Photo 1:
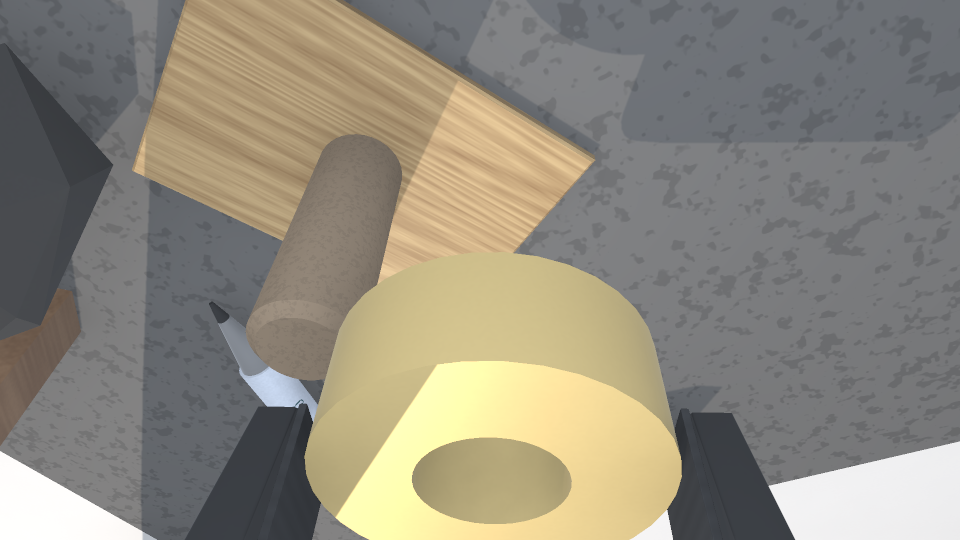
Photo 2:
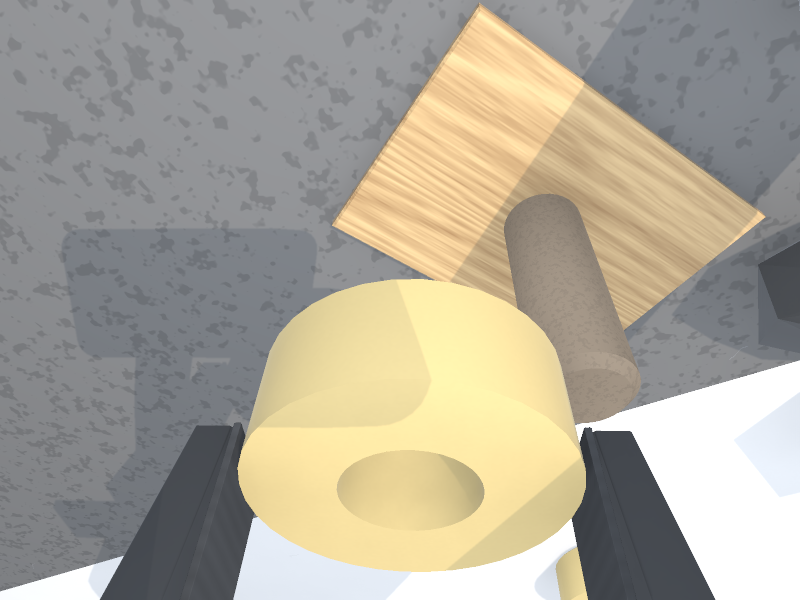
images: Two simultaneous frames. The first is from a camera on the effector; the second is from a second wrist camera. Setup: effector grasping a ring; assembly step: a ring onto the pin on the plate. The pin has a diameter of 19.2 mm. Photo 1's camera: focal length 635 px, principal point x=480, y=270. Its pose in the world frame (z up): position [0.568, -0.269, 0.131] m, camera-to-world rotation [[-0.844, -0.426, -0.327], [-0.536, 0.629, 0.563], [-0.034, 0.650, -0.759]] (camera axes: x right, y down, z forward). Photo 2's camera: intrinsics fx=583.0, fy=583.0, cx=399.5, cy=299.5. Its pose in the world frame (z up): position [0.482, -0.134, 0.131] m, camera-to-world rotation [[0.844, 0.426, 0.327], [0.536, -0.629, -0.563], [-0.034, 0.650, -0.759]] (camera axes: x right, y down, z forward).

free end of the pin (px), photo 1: x=301, y=350
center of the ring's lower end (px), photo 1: x=493, y=374
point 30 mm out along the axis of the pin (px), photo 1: x=243, y=524
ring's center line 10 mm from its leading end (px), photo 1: x=492, y=425
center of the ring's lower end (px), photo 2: x=412, y=392
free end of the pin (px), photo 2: x=588, y=397
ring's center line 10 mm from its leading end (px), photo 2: x=411, y=439
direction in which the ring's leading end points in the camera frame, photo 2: [0.03, -0.65, 0.76]
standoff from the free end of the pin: 2 mm
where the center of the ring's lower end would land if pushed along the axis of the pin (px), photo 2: x=412, y=383
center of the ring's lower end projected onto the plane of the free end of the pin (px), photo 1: x=494, y=364
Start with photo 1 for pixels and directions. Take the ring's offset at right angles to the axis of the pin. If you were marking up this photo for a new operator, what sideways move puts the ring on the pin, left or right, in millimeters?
Left, 32 mm
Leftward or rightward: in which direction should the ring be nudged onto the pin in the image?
Leftward
